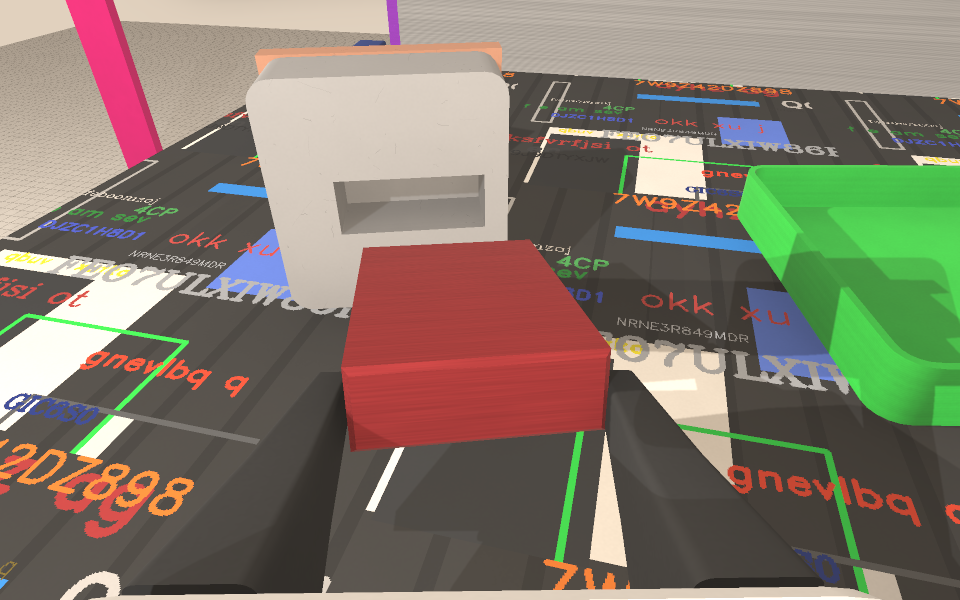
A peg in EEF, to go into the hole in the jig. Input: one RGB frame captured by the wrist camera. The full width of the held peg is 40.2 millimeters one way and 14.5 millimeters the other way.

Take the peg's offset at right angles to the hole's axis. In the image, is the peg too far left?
No
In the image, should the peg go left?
Yes
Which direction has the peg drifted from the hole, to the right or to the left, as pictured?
It has drifted to the right.
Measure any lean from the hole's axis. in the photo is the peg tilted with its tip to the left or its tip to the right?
left
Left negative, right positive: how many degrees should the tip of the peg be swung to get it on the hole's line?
2°
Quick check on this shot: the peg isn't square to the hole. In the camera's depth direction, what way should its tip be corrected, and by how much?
Toward the camera, 14°
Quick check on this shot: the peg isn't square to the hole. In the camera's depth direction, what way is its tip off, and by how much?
Away from the camera, 14°
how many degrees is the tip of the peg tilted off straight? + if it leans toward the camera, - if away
-14°
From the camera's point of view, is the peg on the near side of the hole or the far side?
The far side.
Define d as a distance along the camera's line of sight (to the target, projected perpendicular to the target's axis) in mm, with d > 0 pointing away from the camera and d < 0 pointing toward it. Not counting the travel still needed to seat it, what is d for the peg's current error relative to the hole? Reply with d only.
1.7
